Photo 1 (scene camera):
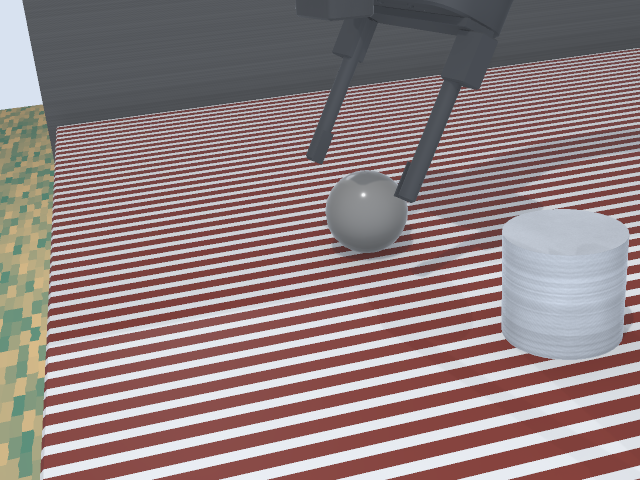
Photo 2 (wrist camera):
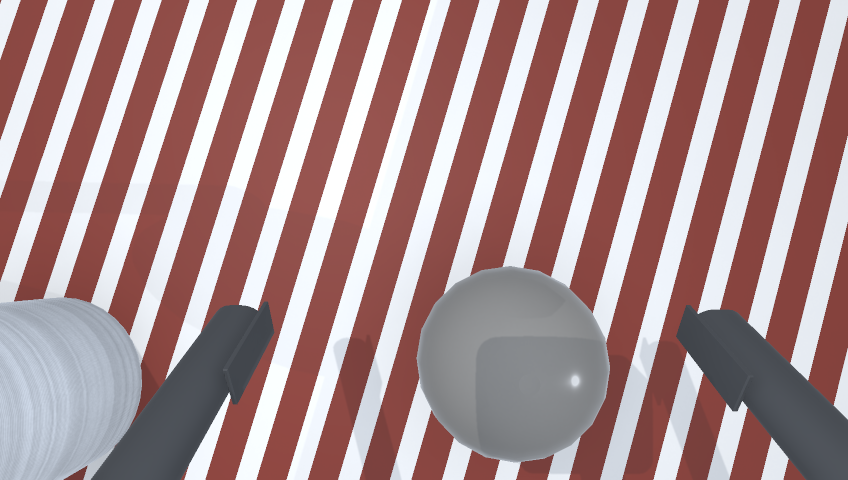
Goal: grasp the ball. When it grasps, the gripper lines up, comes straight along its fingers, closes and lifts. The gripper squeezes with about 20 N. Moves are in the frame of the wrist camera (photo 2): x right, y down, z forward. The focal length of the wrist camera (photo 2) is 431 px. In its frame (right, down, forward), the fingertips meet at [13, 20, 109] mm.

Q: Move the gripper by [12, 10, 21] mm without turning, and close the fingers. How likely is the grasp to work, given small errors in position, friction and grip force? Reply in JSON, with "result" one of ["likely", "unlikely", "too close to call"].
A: {"result": "too close to call"}

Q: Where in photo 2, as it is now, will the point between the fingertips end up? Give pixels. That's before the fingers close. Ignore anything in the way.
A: [504, 339]

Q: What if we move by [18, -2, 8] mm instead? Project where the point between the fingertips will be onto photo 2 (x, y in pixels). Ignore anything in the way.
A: [537, 305]
